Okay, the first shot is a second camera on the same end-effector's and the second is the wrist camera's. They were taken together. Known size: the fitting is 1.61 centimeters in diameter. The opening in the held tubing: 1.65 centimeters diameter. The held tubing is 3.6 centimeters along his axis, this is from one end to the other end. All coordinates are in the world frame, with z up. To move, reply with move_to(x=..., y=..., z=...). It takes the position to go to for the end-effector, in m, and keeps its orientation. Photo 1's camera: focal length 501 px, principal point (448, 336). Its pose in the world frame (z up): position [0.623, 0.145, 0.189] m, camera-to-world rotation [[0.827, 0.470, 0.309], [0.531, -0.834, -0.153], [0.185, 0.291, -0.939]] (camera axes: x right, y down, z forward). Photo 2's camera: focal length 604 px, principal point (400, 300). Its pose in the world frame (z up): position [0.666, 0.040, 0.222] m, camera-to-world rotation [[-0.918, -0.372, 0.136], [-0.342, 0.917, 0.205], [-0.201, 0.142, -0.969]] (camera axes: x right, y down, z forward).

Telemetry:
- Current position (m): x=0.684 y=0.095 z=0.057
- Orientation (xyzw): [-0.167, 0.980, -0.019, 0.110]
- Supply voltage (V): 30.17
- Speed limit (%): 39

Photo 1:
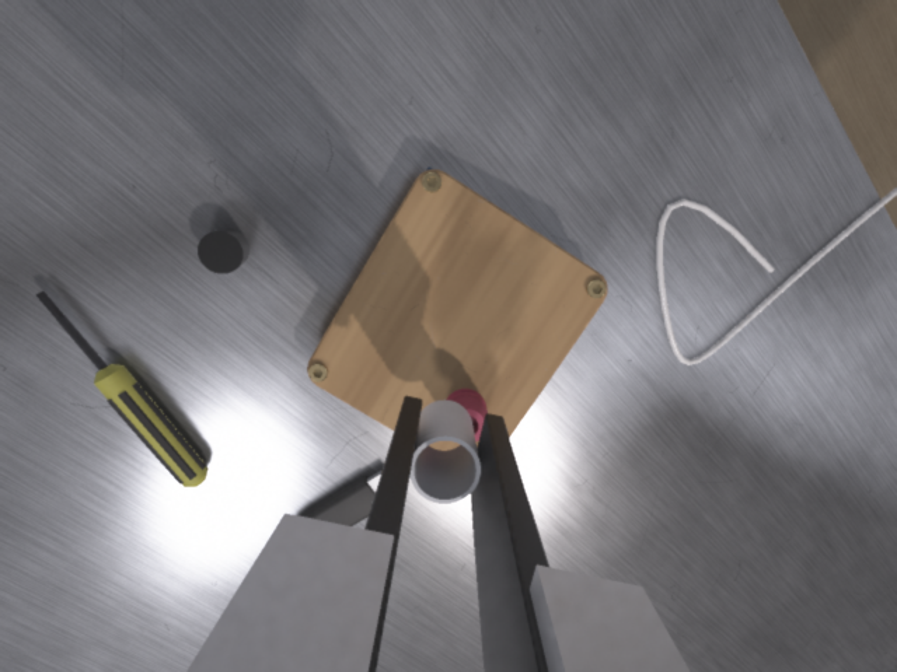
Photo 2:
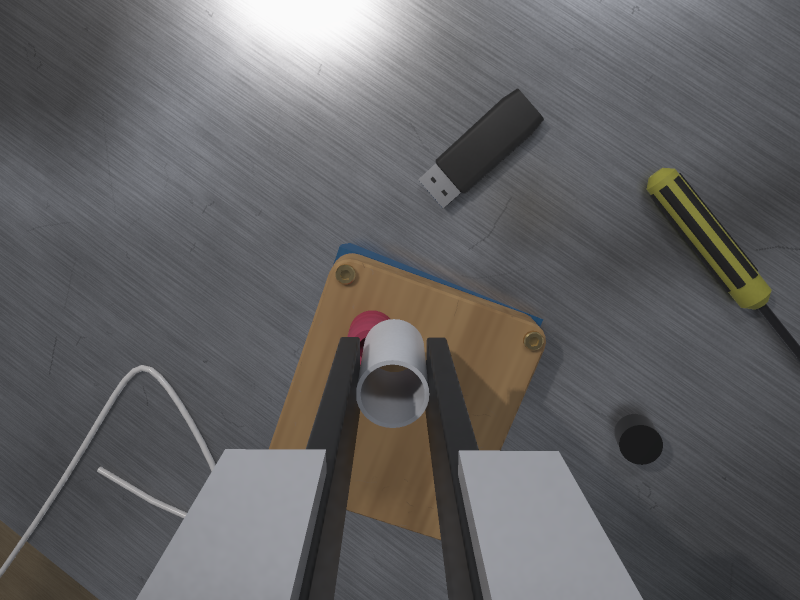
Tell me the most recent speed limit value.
39%
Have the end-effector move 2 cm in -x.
move_to(x=0.664, y=0.095, z=0.057)
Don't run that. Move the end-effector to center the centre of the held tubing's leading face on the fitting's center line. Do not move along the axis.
move_to(x=0.691, y=0.099, z=0.059)
